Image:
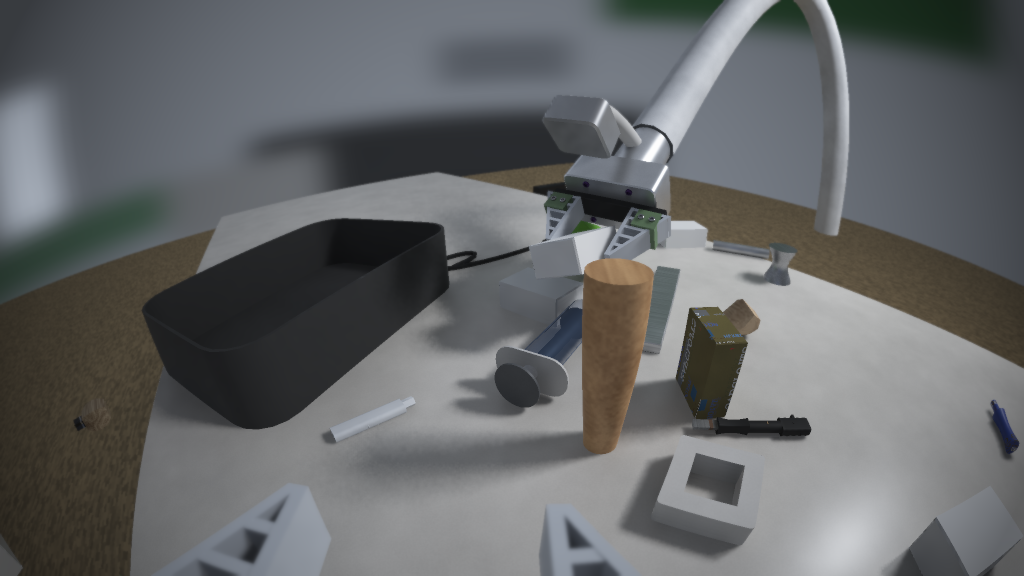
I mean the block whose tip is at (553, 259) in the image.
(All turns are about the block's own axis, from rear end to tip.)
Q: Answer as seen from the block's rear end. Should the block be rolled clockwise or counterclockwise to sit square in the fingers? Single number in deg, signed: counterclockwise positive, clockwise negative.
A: 22.5
